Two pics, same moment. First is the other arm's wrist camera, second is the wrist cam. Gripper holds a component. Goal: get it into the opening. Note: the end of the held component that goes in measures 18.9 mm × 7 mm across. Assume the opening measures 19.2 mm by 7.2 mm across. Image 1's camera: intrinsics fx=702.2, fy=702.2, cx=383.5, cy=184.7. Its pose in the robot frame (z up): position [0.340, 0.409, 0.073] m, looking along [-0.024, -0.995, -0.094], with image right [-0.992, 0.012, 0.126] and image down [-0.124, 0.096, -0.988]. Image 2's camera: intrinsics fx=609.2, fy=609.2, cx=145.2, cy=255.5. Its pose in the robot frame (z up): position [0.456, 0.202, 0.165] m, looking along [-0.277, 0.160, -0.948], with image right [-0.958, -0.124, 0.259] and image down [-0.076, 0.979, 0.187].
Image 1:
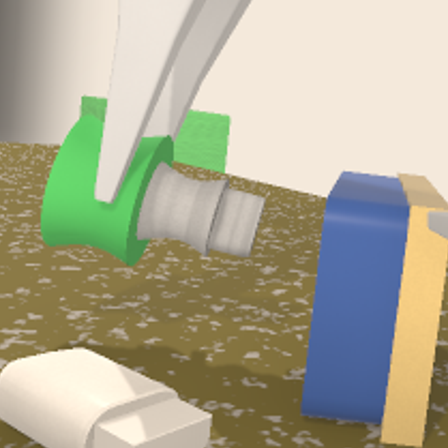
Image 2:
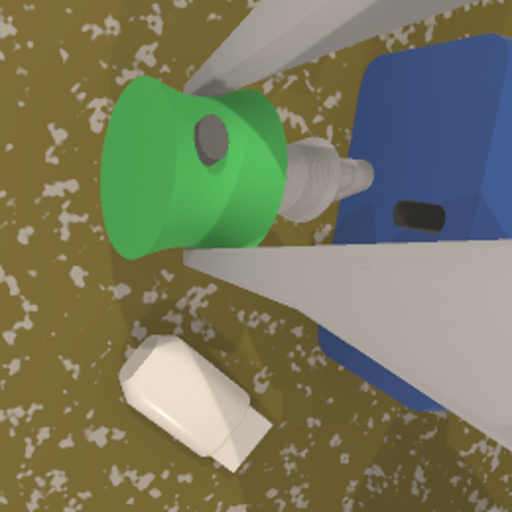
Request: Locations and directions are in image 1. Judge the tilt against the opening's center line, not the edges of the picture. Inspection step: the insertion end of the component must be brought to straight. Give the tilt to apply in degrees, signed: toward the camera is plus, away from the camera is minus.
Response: 4.3°
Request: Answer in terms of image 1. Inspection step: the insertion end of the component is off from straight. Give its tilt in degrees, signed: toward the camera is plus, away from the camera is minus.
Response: -4.3°
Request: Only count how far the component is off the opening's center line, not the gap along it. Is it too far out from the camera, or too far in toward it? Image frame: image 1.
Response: Too far out from the camera, 5.8 mm.
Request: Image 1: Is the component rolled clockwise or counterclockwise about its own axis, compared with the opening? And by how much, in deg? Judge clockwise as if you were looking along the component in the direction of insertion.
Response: Counterclockwise, 21.7°
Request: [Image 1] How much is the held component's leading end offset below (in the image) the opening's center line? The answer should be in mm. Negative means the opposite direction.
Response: -1.4
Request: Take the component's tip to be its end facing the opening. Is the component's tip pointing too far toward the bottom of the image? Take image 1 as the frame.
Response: Yes
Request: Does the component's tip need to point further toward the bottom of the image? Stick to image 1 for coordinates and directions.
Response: No
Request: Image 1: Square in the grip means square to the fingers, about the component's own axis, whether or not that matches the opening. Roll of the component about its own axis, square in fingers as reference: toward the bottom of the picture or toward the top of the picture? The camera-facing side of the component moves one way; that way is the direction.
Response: Up
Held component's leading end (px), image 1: (257, 227)
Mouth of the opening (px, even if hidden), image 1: (329, 241)
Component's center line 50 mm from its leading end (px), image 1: (89, 184)
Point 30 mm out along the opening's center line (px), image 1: (226, 229)
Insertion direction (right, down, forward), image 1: [0.99, 0.12, 0.02]
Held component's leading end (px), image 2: (345, 183)
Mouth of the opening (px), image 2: (417, 216)
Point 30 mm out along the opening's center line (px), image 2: (312, 204)
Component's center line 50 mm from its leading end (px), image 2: (155, 171)
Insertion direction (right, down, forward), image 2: [0.96, 0.08, 0.28]
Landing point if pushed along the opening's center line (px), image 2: (423, 192)
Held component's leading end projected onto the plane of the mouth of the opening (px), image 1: (331, 237)
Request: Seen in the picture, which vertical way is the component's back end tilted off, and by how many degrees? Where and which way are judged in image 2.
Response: Down, 3.0°
